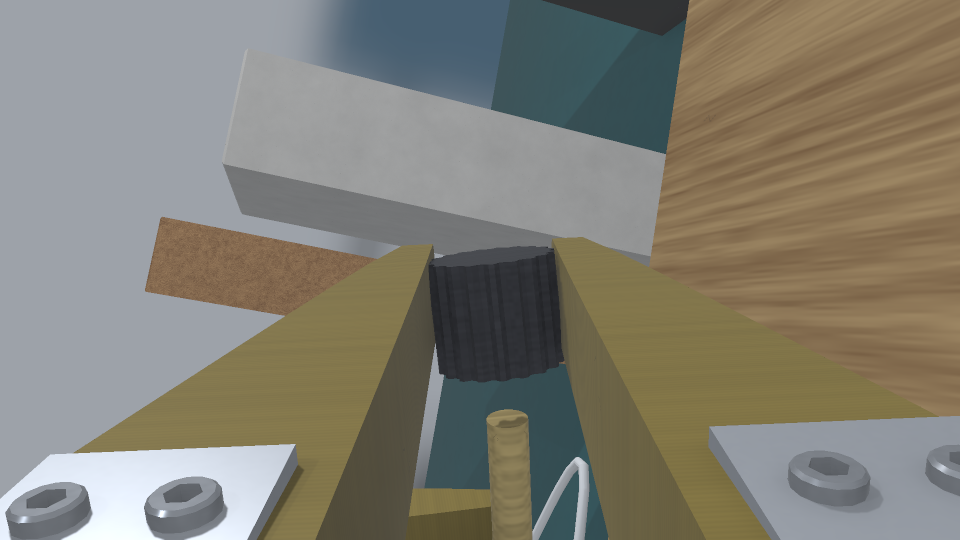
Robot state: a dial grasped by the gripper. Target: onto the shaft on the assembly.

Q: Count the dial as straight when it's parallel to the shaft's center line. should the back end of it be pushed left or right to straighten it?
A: right

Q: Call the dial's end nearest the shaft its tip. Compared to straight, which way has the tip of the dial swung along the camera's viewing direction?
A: Toward the camera

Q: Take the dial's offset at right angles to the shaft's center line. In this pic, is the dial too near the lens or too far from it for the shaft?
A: Too near

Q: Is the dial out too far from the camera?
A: No

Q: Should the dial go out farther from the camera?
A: Yes
